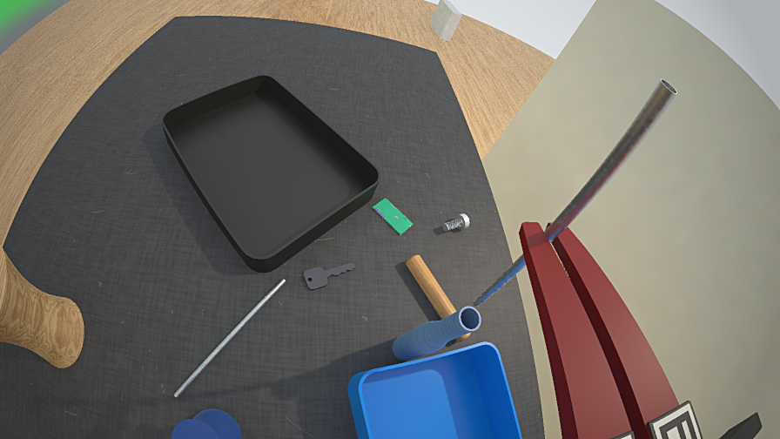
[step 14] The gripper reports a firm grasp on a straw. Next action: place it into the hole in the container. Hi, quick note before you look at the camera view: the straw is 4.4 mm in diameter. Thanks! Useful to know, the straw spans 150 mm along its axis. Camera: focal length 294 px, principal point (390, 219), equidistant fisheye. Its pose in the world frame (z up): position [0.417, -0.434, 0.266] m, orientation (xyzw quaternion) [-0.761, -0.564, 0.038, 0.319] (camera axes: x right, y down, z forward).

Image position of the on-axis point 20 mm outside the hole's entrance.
(488, 309)

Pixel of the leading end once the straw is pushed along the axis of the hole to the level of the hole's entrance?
(468, 307)

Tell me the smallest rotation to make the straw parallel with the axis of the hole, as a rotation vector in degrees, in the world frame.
[-17, 3, 0]

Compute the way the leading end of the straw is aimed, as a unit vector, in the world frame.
[0.05, 0.30, -0.95]

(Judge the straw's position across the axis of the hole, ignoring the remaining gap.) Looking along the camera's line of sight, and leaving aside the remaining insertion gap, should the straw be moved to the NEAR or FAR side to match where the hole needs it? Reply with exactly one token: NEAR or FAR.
NEAR

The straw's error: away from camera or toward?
Away from the camera.

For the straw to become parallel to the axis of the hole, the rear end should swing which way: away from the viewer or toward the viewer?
away

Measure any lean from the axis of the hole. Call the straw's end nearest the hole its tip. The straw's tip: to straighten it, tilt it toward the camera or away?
Toward, by 17.3°.

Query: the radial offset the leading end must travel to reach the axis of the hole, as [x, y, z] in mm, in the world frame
[6.6, -2.4, 0.0]

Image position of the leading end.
(476, 303)

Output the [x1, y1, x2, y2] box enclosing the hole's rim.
[460, 308, 479, 329]

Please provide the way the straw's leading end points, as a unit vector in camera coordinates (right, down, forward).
[-0.01, 0.49, 0.87]

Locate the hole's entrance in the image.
(470, 318)
